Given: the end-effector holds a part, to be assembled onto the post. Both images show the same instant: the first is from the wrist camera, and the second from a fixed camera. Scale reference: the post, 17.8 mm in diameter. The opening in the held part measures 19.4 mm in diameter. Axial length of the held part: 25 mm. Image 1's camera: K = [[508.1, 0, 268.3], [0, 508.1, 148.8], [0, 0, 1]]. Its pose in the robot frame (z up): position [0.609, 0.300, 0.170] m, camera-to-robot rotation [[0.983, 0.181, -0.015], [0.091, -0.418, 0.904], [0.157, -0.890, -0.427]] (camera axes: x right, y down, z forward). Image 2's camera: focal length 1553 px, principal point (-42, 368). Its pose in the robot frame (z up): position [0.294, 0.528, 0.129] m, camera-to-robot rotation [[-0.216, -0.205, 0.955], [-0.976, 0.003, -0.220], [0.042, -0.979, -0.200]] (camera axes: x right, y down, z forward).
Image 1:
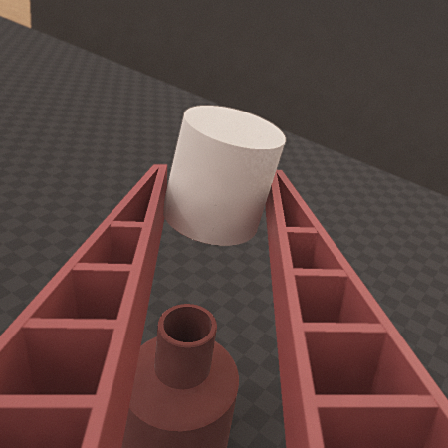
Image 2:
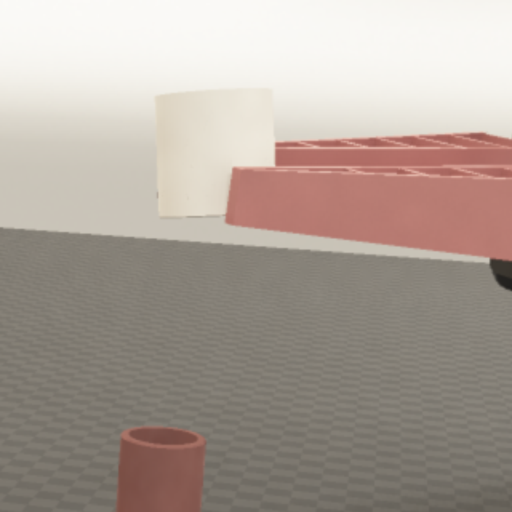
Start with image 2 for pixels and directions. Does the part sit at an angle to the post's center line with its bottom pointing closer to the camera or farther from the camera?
Closer

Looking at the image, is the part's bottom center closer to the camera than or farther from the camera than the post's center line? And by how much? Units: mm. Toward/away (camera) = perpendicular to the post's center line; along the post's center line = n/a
Farther, 7.2 mm

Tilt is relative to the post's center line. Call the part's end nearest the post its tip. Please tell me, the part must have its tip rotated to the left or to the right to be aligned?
To the left.

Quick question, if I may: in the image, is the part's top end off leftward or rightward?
It is off 6° leftward.
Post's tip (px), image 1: (187, 323)
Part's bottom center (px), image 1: (210, 217)
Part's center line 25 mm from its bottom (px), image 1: (235, 126)
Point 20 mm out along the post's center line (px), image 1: (194, 272)
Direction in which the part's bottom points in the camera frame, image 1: [-0.27, 0.89, 0.36]
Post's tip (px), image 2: (163, 436)
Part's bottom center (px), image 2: (217, 215)
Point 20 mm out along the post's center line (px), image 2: (170, 342)
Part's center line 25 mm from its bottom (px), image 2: (213, 93)
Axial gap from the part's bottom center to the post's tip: 46.0 mm
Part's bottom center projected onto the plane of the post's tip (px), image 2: (200, 431)
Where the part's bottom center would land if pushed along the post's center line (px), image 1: (193, 351)
